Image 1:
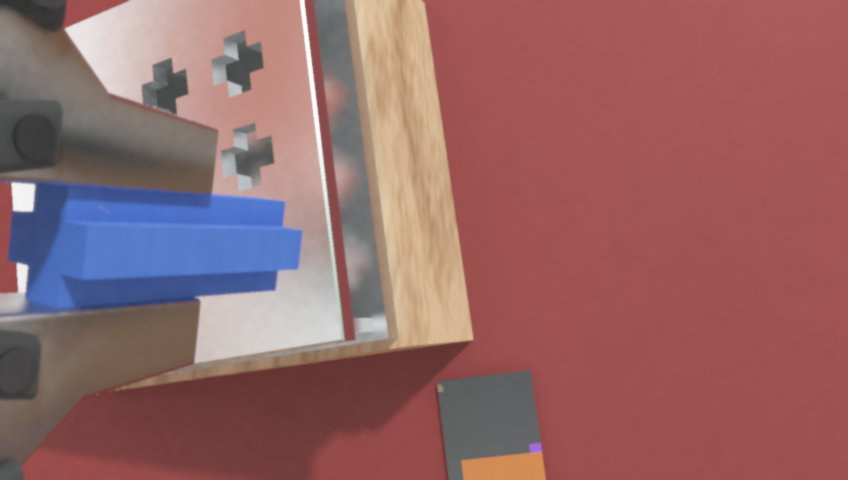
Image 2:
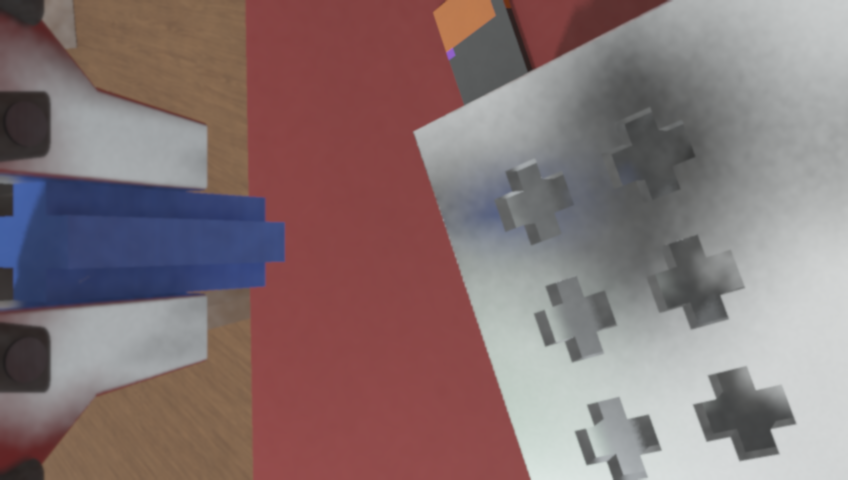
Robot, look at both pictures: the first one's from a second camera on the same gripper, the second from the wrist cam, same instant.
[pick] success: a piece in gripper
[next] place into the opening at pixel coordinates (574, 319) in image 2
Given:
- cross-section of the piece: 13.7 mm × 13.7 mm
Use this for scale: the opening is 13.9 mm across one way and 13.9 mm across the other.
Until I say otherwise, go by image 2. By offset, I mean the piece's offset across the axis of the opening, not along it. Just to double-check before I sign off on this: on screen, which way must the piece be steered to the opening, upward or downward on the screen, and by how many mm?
Downward, 24.1 mm
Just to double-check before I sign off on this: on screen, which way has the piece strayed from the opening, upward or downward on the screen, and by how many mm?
Upward, 24.1 mm
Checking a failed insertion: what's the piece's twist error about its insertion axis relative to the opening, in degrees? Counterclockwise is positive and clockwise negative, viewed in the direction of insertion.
-19.0°
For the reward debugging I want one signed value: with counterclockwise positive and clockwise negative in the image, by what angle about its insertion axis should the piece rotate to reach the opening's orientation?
19.0°
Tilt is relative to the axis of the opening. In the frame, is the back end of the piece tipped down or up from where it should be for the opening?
up
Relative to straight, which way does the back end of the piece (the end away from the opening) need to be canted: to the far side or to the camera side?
Far side
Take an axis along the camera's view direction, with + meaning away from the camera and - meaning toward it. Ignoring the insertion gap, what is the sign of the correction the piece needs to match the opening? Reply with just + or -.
-
